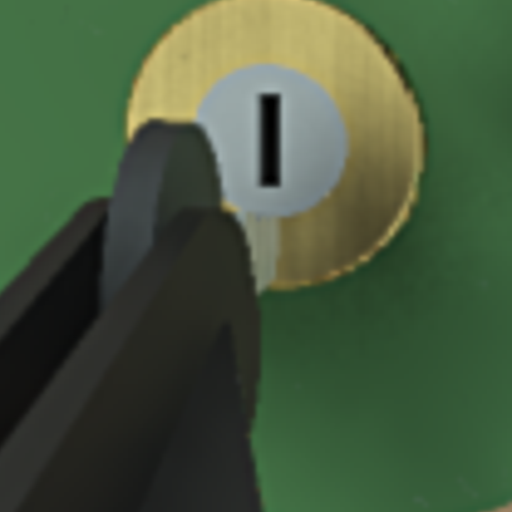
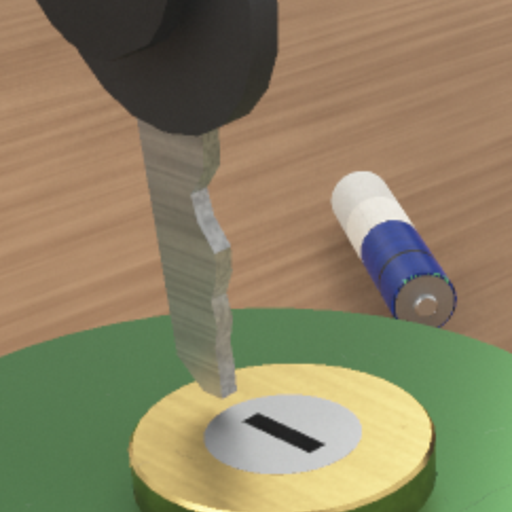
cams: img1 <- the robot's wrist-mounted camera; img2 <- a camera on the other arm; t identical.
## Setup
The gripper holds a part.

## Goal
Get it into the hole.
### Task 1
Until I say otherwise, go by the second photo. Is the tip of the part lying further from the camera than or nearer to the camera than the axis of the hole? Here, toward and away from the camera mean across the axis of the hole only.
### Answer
further
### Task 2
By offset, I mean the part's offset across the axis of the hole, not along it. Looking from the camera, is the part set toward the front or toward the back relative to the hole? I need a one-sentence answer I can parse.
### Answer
It is set toward the back.
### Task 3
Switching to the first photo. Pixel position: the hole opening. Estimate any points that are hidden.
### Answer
(269, 140)
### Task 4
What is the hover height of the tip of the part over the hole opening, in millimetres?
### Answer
2
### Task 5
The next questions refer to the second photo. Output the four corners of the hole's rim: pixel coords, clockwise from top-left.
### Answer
(241, 421), (258, 413), (326, 444), (309, 454)
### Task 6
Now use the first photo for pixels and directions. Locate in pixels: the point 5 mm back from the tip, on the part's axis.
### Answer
(259, 234)
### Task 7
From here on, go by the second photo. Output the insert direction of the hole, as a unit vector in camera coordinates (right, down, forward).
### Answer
[-0.02, 0.83, 0.55]
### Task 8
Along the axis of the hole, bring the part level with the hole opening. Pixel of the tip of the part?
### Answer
(221, 405)
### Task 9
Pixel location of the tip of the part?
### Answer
(220, 391)
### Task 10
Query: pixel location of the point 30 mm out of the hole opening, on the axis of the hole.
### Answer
(262, 124)
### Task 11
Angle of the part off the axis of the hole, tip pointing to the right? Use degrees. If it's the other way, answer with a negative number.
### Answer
3
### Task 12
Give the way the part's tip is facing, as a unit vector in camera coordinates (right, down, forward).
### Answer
[0.03, 0.82, 0.58]
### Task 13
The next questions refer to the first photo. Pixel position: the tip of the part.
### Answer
(268, 227)
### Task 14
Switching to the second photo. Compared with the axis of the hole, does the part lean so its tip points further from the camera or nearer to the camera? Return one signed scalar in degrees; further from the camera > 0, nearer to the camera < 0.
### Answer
1
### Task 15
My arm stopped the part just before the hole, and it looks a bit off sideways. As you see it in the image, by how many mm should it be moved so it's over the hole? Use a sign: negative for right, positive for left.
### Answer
-6 mm
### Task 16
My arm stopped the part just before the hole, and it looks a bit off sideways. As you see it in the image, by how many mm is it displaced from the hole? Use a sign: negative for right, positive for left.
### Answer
+6 mm
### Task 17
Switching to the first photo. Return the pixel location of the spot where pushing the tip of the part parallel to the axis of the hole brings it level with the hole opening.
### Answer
(272, 226)
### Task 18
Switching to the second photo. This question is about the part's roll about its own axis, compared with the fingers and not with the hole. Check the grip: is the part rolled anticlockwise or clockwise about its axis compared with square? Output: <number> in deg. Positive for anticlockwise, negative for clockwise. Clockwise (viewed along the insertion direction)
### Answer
0
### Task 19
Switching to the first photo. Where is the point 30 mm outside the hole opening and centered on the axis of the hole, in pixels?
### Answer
(182, 158)
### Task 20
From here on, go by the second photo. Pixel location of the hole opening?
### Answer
(283, 433)
